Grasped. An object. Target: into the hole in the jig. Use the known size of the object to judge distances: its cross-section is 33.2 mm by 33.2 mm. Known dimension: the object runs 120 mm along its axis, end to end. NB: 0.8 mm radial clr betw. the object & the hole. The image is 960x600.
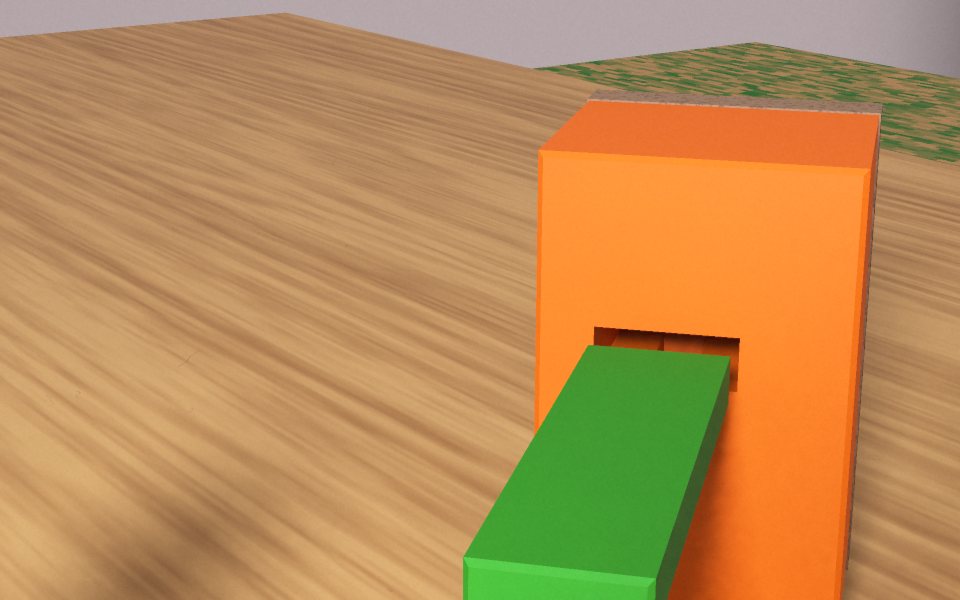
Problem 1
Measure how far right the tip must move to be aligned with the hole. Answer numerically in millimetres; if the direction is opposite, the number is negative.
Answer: +0.1
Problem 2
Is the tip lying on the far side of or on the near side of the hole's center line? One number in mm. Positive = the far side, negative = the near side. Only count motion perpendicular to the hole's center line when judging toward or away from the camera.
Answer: +0.4
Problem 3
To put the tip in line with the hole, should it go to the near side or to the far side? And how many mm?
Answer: Near side, 0.4 mm
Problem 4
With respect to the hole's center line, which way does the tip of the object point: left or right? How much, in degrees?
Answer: 0°
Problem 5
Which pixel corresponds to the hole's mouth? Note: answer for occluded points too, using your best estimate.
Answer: (663, 401)
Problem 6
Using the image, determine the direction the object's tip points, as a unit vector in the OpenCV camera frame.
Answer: [0.24, -0.29, 0.93]
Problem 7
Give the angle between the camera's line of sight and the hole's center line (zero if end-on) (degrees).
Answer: 22°
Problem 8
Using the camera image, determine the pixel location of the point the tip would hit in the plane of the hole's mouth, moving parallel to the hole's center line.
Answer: (662, 402)
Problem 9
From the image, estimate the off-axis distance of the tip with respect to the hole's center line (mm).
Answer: 0.4 mm
